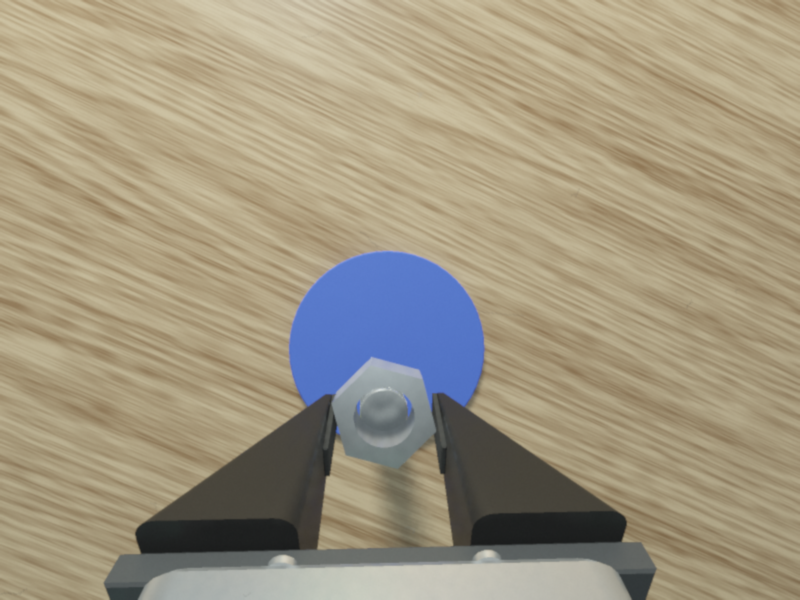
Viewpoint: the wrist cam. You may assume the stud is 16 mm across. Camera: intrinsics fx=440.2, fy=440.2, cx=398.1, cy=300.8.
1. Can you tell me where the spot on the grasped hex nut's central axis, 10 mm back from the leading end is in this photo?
[384, 413]
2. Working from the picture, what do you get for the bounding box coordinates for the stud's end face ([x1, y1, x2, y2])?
[361, 390, 406, 436]
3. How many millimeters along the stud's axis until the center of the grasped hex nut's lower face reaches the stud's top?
Unclear from nearly end-on: roughly 1 to 16 mm. A look from the side would settle it.
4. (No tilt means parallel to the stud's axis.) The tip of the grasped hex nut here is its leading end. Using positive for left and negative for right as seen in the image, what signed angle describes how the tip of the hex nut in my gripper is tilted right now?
-2°
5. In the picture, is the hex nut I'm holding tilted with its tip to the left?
No
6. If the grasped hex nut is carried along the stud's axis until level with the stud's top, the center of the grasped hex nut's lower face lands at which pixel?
[383, 400]
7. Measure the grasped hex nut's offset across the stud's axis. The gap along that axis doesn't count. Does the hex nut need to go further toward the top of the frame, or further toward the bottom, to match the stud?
Further toward the bottom
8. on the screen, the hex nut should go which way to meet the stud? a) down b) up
a
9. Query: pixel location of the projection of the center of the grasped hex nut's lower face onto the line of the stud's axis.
[384, 417]
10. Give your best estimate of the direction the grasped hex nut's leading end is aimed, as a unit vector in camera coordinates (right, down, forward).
[-0.03, -0.04, 1.00]
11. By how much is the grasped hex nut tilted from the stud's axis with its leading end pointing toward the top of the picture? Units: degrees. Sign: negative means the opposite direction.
3
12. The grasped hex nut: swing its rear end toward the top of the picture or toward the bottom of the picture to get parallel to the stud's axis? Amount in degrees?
Up, 3°
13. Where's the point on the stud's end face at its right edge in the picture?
[406, 412]
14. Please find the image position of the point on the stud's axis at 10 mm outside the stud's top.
[385, 421]
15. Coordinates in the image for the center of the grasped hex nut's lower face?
[384, 403]
